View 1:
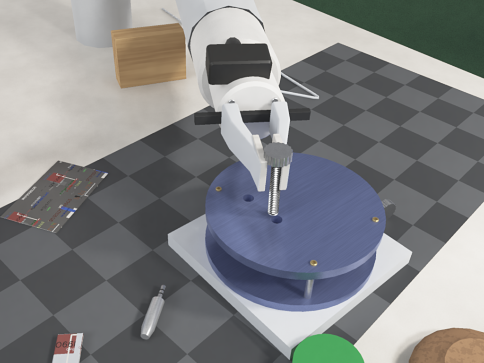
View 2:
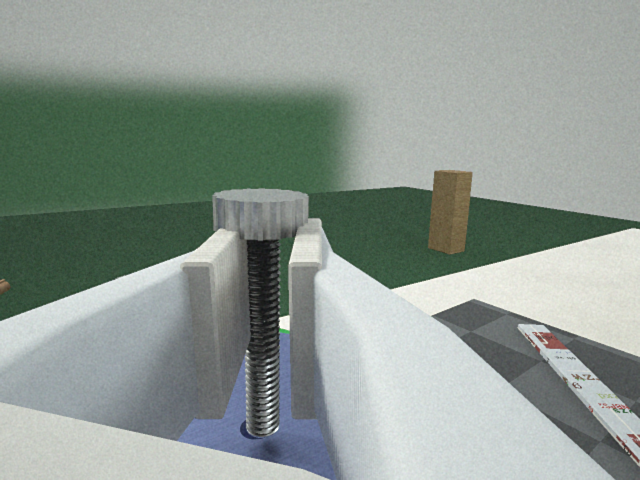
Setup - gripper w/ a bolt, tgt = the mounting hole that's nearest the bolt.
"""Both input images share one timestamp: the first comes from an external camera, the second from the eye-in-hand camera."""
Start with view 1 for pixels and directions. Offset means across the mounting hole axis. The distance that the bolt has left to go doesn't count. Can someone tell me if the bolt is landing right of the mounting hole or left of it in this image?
It's landing left of it.
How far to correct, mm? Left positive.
-3.2 mm
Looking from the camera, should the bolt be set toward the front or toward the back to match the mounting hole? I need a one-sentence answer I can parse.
It should be set toward the front.
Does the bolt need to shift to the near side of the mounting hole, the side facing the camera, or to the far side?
near
